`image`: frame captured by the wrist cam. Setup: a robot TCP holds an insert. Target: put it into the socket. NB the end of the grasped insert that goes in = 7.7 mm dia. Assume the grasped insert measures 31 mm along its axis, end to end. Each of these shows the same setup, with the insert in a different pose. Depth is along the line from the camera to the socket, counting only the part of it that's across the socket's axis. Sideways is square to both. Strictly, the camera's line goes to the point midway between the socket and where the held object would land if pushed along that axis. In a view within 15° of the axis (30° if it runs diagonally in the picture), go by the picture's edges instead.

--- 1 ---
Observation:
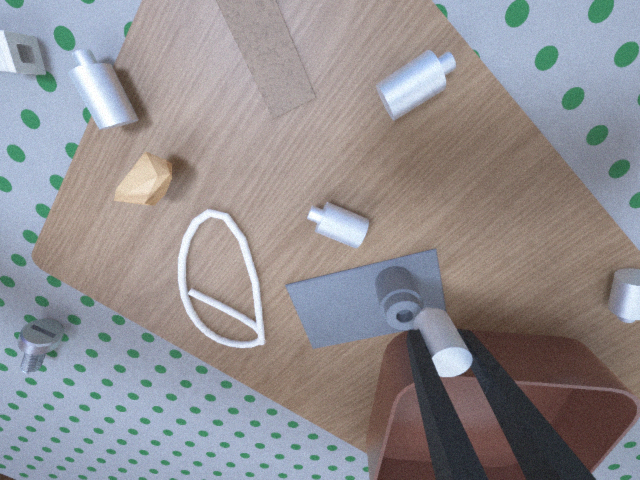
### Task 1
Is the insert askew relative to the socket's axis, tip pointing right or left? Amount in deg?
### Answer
2 degrees left
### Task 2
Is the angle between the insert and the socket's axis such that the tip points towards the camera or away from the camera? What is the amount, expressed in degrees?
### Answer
1 degree towards
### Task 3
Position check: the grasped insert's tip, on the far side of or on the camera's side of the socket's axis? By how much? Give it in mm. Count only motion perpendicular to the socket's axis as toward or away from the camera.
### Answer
1 mm to the camera's side

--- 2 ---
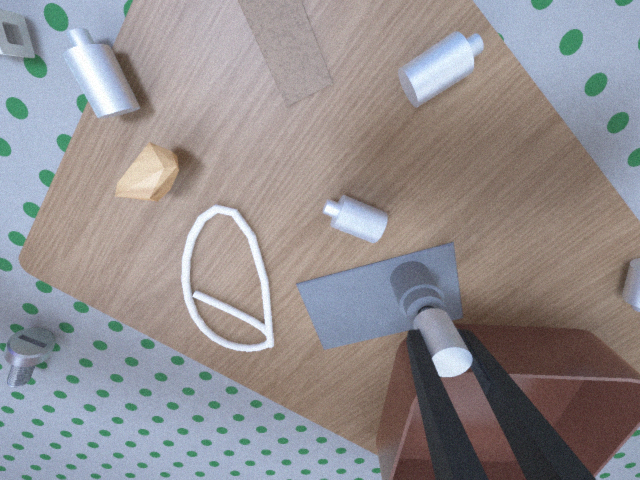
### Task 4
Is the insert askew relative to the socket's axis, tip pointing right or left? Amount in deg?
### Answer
0 degrees
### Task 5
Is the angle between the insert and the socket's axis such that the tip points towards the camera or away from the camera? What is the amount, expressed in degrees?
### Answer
0 degrees
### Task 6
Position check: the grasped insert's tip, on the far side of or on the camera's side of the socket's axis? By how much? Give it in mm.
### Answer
0 mm

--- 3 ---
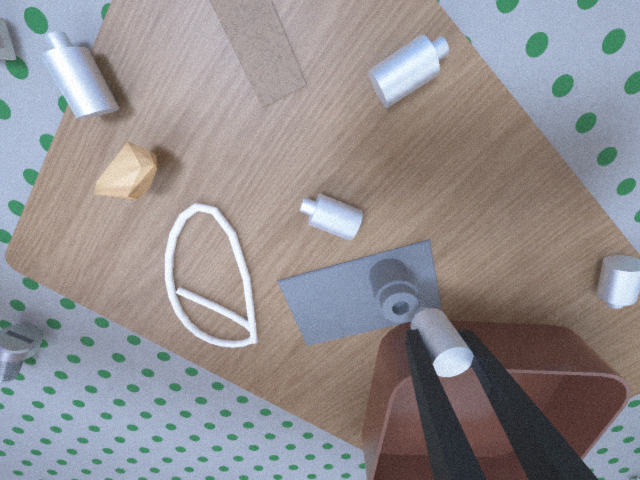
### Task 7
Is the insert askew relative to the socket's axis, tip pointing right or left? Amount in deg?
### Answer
6 degrees left
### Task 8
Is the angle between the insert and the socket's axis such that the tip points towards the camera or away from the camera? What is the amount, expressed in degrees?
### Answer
3 degrees towards

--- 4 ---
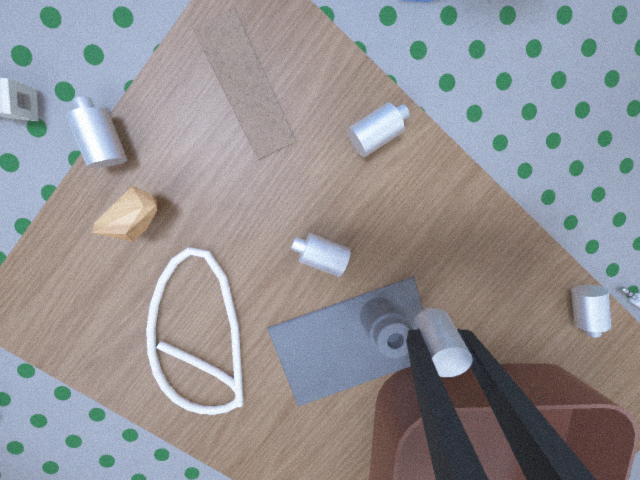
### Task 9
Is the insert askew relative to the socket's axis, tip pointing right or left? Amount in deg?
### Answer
14 degrees right
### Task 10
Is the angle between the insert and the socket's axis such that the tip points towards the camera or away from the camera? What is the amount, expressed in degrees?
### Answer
10 degrees towards
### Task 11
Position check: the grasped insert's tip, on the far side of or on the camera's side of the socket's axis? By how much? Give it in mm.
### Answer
2 mm to the camera's side

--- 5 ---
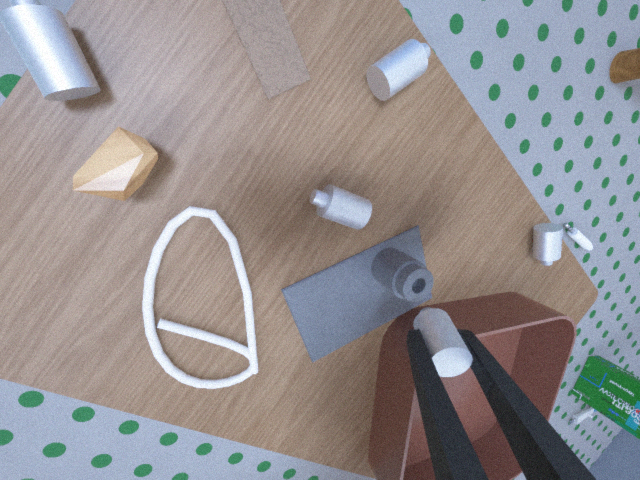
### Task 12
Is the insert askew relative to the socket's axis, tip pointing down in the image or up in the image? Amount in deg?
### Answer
19 degrees up
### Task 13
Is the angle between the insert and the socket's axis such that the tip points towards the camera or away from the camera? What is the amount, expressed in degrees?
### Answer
10 degrees away

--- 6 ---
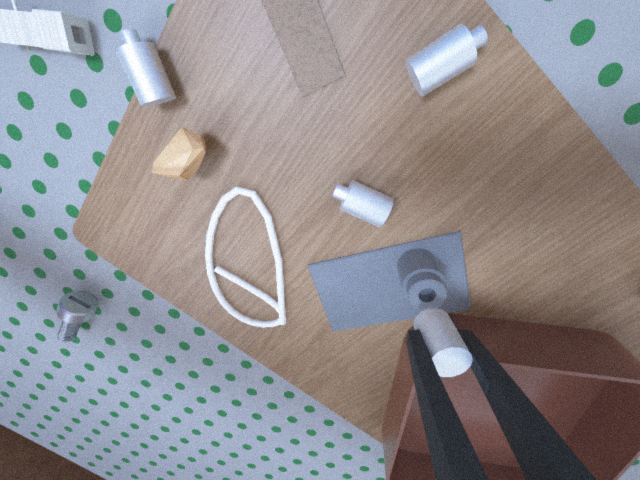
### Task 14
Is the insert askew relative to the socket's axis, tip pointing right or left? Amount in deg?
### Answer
6 degrees left
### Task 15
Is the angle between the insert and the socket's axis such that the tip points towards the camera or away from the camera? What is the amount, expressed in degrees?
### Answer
3 degrees towards
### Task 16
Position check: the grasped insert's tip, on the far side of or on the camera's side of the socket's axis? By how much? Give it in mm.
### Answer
3 mm to the far side

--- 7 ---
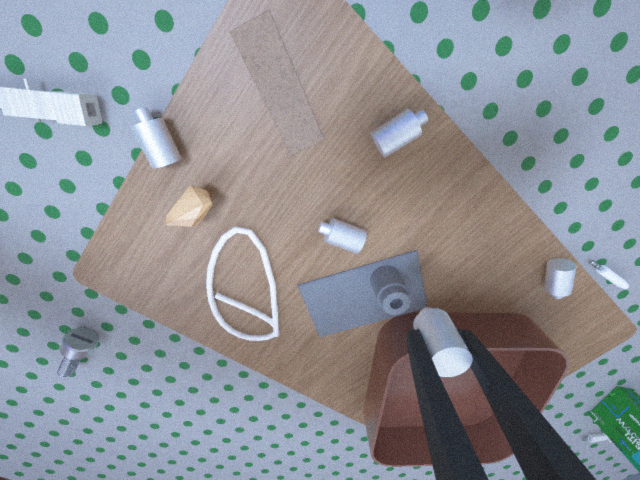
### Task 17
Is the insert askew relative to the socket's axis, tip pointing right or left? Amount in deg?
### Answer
2 degrees right
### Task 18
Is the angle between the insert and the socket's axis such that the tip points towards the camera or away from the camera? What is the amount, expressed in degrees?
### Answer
2 degrees away
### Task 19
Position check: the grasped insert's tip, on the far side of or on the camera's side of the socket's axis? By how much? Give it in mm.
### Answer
27 mm to the camera's side

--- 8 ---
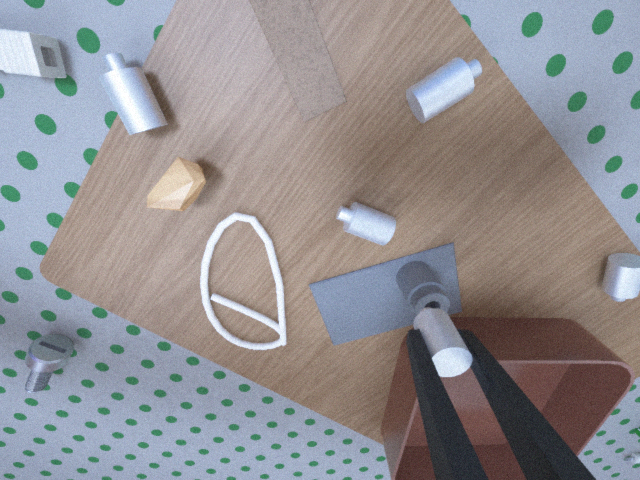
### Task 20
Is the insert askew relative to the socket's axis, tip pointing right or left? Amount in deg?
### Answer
2 degrees right
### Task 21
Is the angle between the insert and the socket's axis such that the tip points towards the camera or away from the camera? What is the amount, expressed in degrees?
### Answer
2 degrees away
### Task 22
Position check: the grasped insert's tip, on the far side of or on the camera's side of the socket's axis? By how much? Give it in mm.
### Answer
11 mm to the camera's side
